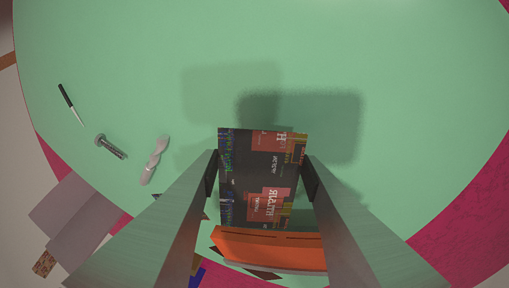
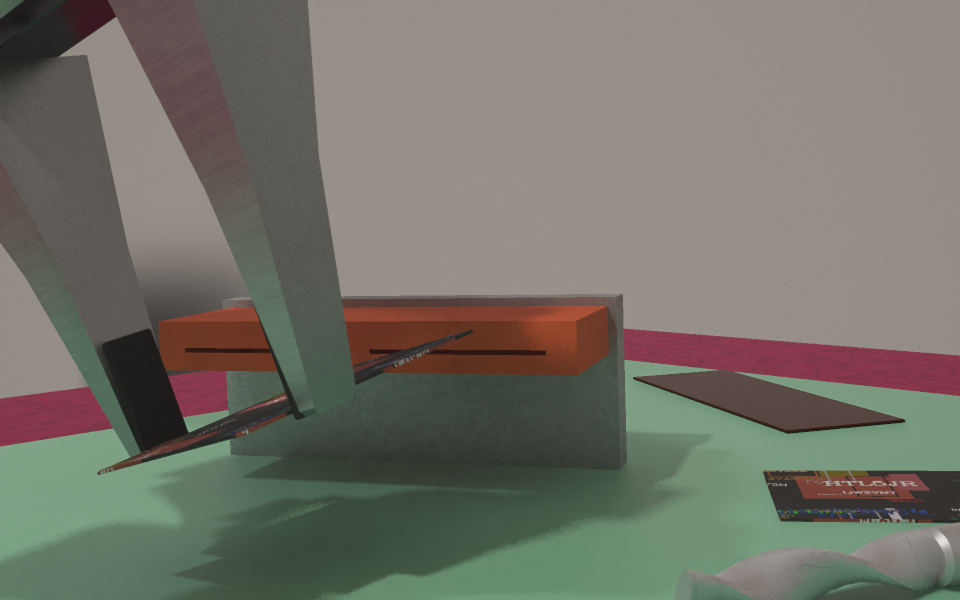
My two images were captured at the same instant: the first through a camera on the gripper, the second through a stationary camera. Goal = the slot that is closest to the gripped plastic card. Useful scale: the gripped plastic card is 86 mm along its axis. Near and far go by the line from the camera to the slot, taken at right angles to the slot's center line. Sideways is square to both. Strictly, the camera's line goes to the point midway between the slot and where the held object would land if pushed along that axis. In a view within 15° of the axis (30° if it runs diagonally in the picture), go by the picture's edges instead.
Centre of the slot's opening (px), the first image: [247, 234]
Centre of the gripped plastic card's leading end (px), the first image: [253, 227]
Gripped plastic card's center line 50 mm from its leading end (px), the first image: [258, 180]
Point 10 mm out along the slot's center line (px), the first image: [243, 228]
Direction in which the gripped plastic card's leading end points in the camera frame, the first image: [-0.07, 0.89, 0.44]
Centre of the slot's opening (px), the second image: [455, 352]
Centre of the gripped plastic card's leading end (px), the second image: [401, 352]
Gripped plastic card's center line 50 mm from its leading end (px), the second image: [277, 406]
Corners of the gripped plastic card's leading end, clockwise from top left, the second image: [338, 369], [469, 330], [470, 333], [339, 372]
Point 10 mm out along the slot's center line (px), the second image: [444, 357]
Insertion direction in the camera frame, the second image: [0.30, -0.09, 0.95]
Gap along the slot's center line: 14.8 mm
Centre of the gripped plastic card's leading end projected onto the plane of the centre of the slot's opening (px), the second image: [419, 345]
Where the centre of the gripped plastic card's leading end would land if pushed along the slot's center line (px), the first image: [258, 237]

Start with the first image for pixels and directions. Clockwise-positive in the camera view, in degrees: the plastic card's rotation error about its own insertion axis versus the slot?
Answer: -17°

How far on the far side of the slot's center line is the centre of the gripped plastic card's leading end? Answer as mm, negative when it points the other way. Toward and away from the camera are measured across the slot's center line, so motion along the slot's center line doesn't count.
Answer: -8.3

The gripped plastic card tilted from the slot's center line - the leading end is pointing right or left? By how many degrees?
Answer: Left, 18°

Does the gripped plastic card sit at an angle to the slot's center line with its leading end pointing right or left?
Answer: Left

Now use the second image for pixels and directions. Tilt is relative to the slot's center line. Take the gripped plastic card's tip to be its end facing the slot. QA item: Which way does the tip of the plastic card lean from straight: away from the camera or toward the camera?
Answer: The tip leans 19° toward the camera.

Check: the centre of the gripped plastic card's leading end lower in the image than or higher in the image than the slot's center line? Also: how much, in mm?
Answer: Higher, 5.6 mm
